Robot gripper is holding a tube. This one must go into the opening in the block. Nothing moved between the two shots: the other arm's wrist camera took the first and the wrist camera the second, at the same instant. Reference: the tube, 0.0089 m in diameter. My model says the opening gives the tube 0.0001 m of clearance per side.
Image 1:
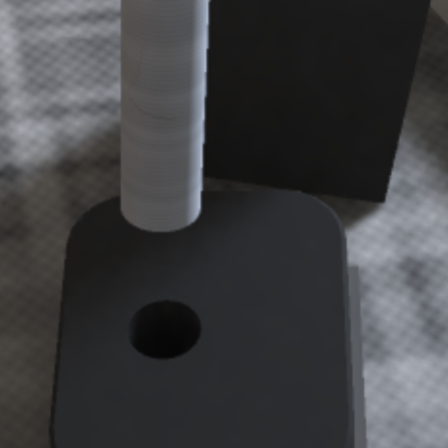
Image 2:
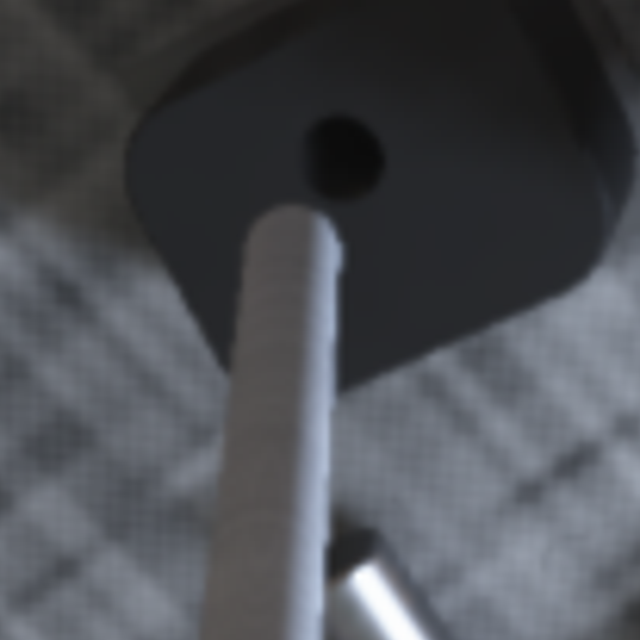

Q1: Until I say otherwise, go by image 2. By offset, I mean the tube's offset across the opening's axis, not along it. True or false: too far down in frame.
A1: True

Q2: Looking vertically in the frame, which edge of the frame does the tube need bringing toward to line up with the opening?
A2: The top edge

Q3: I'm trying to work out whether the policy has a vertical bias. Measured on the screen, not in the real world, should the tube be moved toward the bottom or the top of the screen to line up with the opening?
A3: Top

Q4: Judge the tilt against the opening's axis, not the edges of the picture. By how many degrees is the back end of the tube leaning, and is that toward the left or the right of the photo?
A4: 12°, toward the right.

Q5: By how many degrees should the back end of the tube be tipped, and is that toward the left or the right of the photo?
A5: 12°, toward the left.

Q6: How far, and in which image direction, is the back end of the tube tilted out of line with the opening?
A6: 12° to the right
